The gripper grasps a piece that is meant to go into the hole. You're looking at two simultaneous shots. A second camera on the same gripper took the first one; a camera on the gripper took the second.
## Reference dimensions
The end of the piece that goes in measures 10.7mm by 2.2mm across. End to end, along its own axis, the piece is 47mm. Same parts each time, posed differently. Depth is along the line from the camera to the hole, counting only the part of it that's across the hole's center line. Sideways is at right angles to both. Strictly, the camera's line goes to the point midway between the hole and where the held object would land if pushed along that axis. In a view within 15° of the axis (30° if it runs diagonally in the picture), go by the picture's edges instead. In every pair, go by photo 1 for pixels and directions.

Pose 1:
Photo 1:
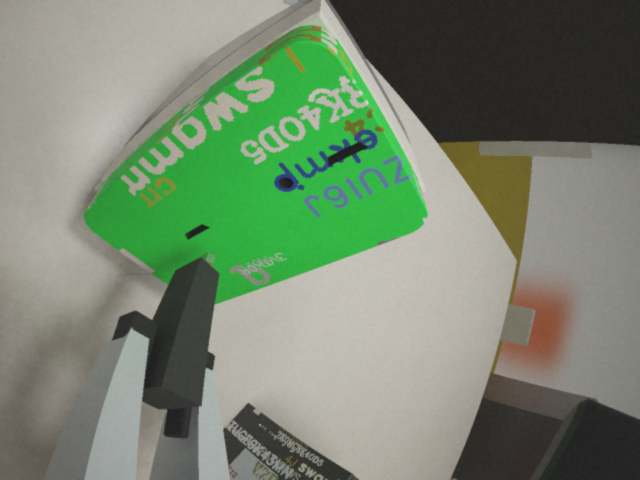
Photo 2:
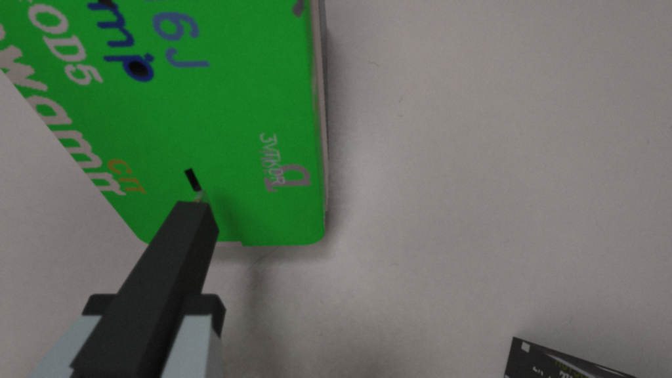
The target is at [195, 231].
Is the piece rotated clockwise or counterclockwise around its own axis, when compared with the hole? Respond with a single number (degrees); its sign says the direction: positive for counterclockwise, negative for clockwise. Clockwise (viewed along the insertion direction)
-2
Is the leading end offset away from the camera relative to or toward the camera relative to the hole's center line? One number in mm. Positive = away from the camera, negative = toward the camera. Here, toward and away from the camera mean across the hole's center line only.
3.2
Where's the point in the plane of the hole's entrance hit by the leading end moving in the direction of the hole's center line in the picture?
[206, 241]

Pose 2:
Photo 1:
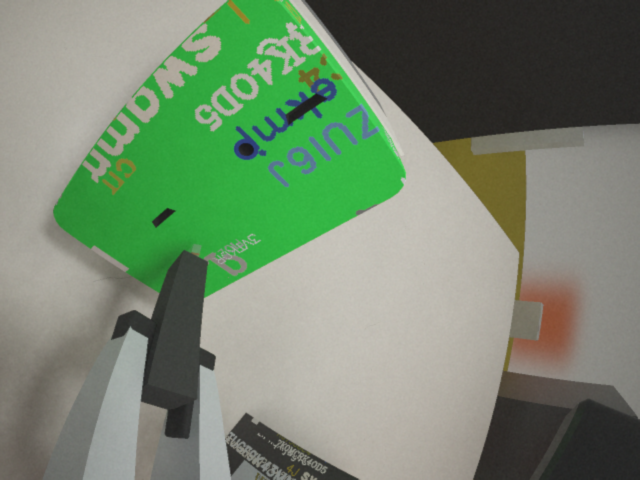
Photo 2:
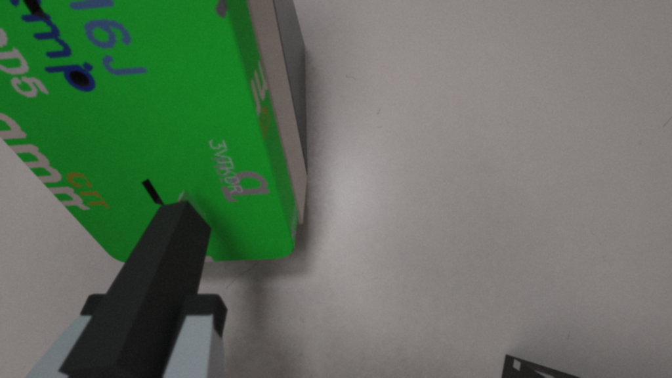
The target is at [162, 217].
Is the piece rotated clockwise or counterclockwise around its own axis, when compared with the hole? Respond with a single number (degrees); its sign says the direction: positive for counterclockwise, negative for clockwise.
11
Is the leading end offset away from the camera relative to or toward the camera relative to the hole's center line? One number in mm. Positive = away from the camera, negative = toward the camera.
5.8
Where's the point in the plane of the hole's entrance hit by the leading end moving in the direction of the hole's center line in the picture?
[193, 241]

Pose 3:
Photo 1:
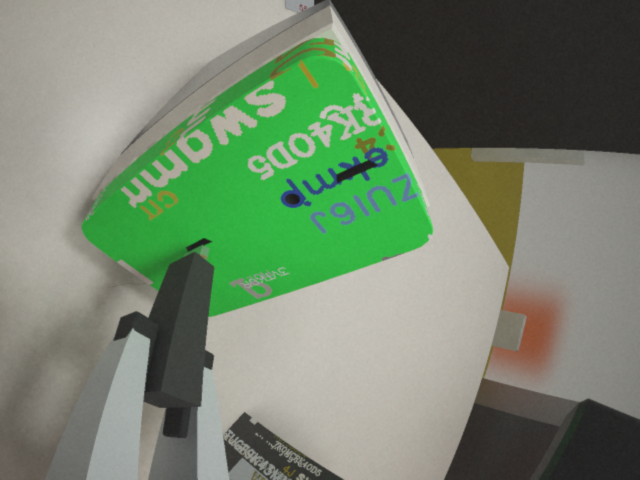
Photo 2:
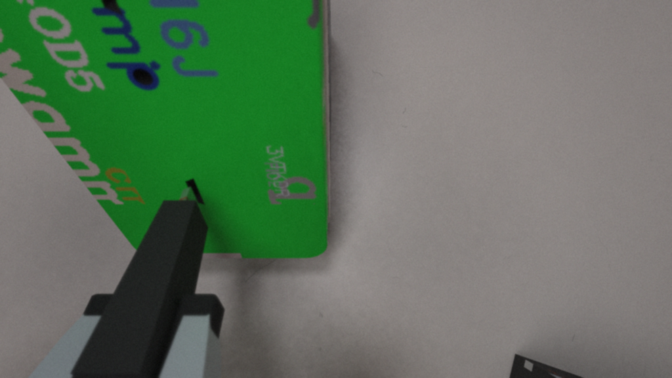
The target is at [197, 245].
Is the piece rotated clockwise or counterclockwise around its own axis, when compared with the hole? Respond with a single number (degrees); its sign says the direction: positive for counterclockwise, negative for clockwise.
0
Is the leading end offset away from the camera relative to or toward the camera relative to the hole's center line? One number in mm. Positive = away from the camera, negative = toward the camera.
0.0
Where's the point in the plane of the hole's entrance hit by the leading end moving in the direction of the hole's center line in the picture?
[197, 245]

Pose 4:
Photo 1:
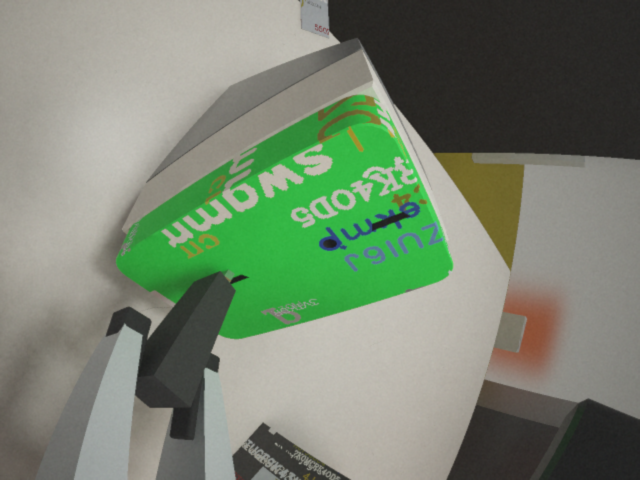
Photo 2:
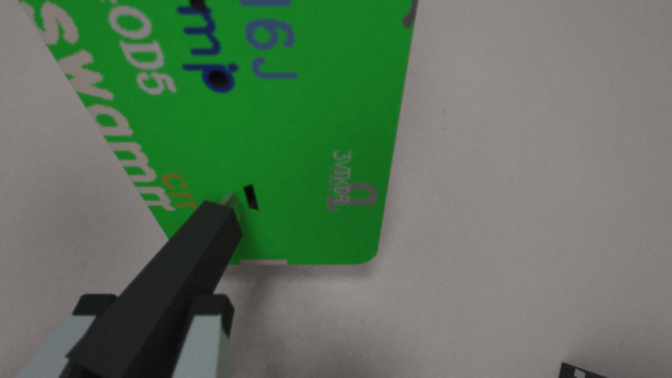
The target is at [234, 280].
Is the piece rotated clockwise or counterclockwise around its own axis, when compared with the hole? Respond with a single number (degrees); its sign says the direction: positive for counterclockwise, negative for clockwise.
0
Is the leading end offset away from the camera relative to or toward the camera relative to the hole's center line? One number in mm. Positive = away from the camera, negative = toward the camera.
-1.9
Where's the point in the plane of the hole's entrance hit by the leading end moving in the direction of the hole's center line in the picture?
[221, 274]

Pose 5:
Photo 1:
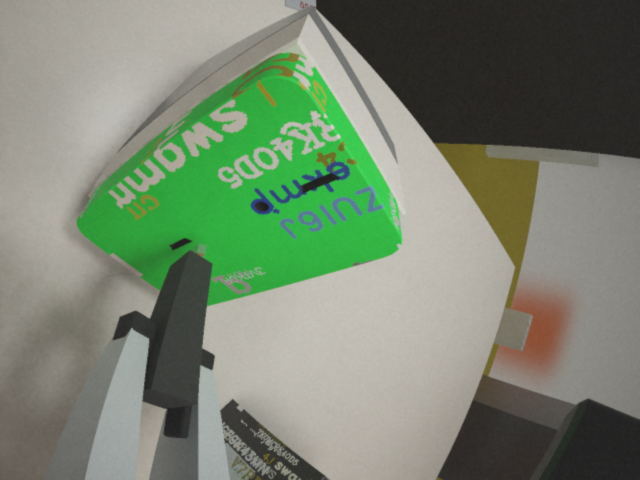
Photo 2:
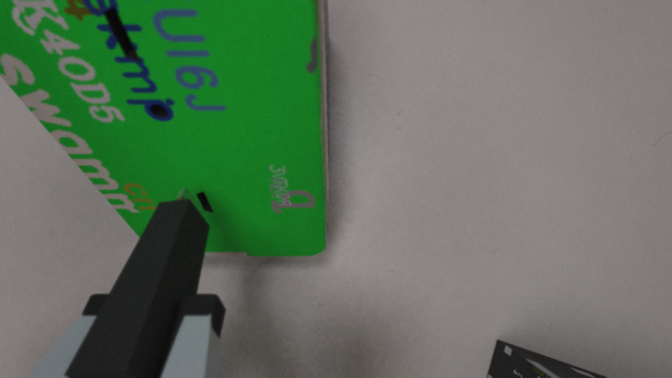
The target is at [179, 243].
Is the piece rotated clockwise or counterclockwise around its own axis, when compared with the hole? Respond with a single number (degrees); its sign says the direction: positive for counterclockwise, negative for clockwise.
10
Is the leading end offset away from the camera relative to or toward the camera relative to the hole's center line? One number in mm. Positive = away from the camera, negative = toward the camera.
-8.5
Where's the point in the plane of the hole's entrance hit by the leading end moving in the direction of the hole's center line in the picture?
[200, 235]
